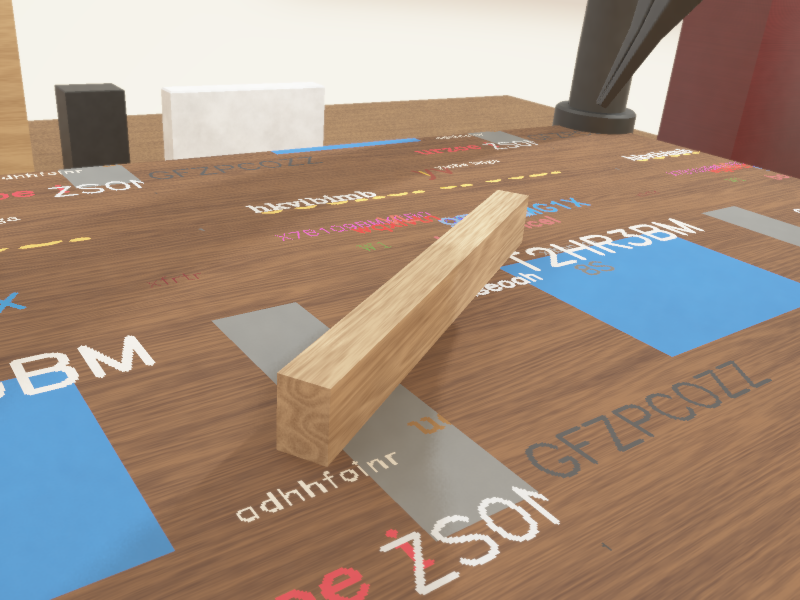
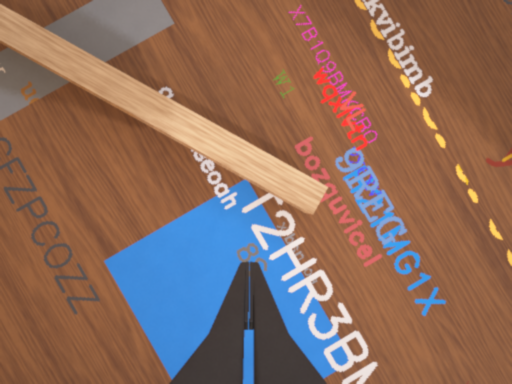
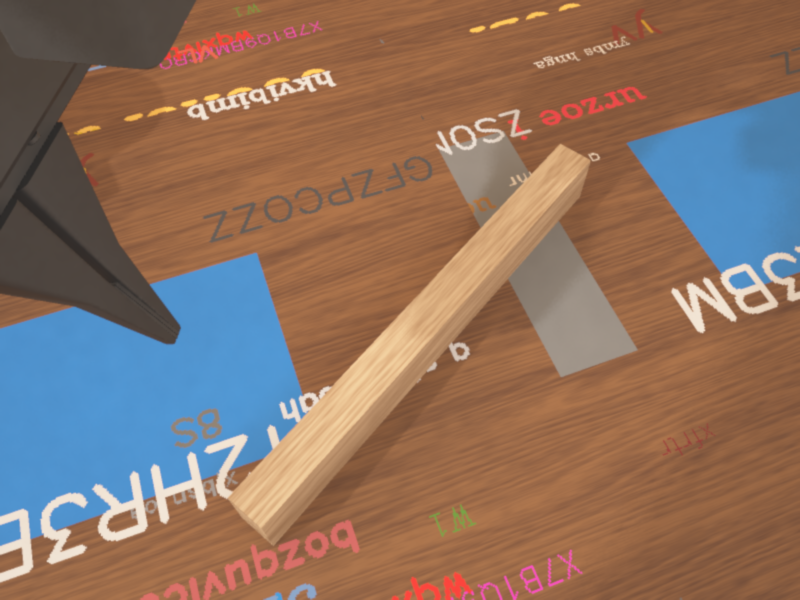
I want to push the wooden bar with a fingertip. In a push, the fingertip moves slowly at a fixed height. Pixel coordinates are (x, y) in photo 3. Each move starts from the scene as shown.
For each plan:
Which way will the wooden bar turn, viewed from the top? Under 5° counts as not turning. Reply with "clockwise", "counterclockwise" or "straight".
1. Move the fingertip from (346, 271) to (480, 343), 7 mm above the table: clockwise
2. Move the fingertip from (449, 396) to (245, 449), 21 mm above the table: clockwise
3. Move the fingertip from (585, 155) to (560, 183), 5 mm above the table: straight
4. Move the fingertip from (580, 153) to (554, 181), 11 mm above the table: straight
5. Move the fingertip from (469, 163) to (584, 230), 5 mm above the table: clockwise
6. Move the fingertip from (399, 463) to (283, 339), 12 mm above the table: clockwise
